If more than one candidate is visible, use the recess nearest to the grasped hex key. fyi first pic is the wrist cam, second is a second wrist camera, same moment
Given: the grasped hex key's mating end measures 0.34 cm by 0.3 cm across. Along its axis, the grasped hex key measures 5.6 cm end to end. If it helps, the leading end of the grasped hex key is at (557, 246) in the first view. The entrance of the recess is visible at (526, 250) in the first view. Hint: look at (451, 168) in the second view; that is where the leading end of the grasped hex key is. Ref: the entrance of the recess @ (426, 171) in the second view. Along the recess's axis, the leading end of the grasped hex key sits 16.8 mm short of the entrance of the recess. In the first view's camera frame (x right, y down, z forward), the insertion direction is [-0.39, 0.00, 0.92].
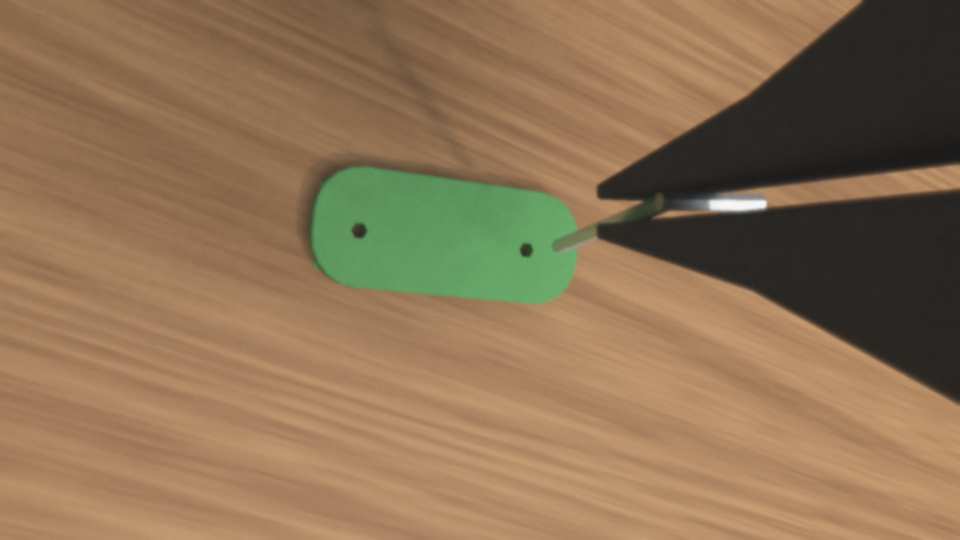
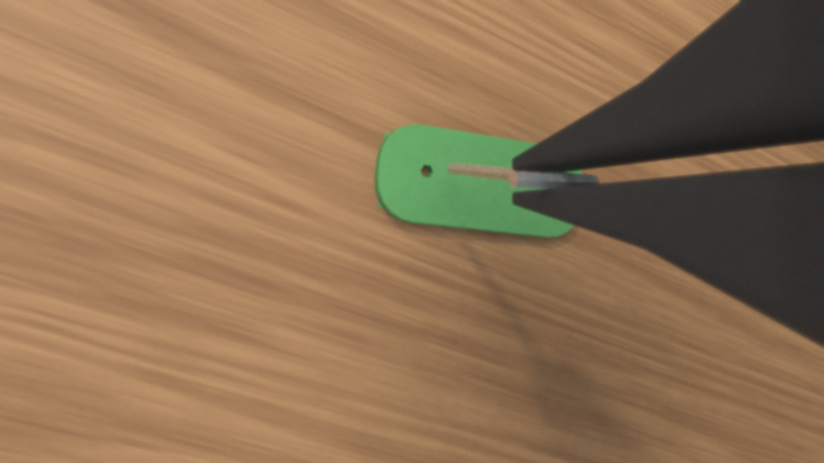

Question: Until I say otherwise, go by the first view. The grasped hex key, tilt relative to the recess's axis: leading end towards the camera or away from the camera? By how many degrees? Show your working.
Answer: Leading end at (557, 246)
50 mm back along its center line: (657, 206)
If it were straight, that would be at (684, 240)
The difference has a component of 23.8 px towards the camera
At about 4.59 px/mm, that's 23.8 / 4.59 = 5.2 mm
Its rear end leans asin(5.2 / 50) = 6° that way, so its leading end points away from the camera
So: away, 6°

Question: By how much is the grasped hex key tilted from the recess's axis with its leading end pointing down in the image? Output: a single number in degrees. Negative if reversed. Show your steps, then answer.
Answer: Leading end at (557, 246)
50 mm back along its center line: (657, 206)
If it were straight, that would be at (684, 240)
The difference has a component of 35.3 px up in the image
At about 5.47 px/mm, that's 35.3 / 5.47 = 6.5 mm
Its rear end leans asin(6.5 / 50) = 7° that way, so its leading end points down in the image
So: +7

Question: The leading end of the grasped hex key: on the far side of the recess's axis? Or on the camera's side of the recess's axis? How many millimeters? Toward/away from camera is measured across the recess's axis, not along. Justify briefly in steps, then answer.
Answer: The first view: leading end at (557, 246), recess at (526, 250)
The second view: leading end at (451, 168), recess at (426, 171)
Let g be the gap along the axis, d the offset away from the first view's camera, and s the offset downward in the first view
s ≈ -0.5 mm
In the first view it looks 7.3 mm out along the axis: 0.43 g + 0.9 d = 7.3
In the second view it looks 6.7 mm out along the axis: 0.4 g - 0.91 d + 0.13 s = 6.7
Solving: g = 16.9 mm, d = 0.0 mm
So: 0.0 mm
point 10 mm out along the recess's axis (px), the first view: (544, 249)
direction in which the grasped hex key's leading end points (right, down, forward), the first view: [-0.28, 0.12, 0.95]
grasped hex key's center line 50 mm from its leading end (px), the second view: (574, 180)
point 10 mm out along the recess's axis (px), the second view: (441, 168)
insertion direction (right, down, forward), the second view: [-0.38, 0.00, 0.92]
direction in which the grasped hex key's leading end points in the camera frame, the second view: [-0.48, -0.12, 0.87]
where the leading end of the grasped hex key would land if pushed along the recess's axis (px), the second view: (426, 172)
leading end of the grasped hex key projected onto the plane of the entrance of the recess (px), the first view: (526, 248)

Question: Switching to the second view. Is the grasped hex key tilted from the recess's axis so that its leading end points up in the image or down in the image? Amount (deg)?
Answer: up, 8°
